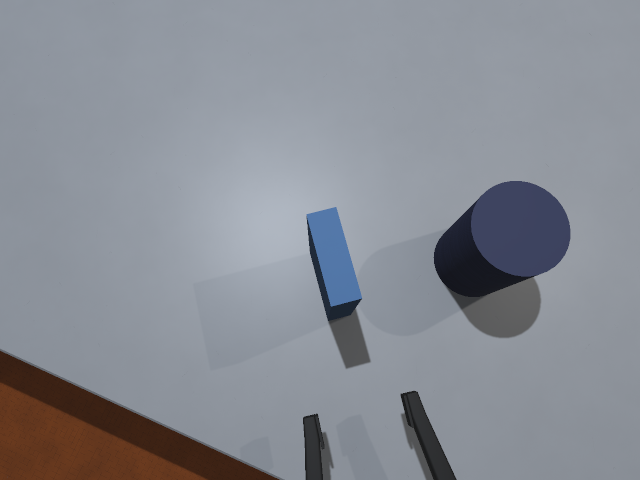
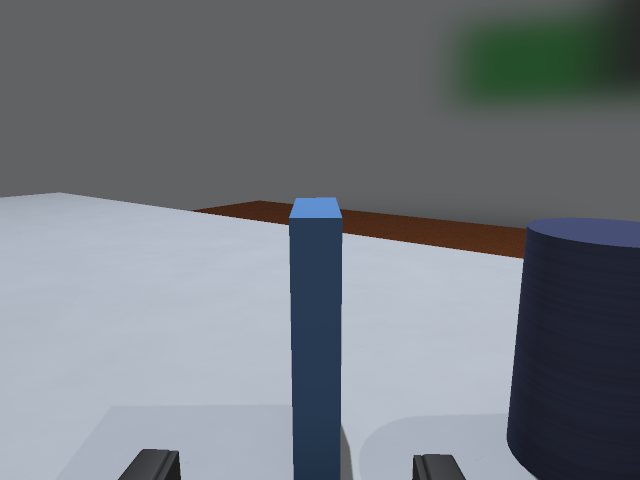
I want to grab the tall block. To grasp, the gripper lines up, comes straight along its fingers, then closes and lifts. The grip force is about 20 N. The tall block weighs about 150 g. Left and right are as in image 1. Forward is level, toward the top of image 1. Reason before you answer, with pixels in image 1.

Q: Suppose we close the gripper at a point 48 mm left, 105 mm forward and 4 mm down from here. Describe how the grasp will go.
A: Open fingertips: (256, 272) and (334, 255)
Their height above the table: 58 mm
Way in: a finger hits the tall block at (347, 310).
Answer: A finger hits the tall block on the way in.
